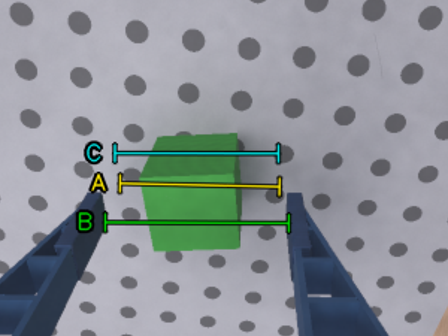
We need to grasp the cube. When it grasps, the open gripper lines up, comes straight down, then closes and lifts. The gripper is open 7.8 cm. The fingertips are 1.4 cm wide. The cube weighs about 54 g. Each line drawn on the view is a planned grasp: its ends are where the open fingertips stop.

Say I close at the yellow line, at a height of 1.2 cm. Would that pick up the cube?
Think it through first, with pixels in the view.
Open fingertips: (120, 183) and (279, 186)
Way in: clear.
The fingers overlap it by 2.7 cm from their tips.
Width at the pads: 4.0 cm
Once gripped, the pads press on it head-on.
Weight: about 54 g
Center of mass: (197, 190), 0.2 cm horizontally from the middle of where it's gripped
The pads can hold that.
Answer: Yes.
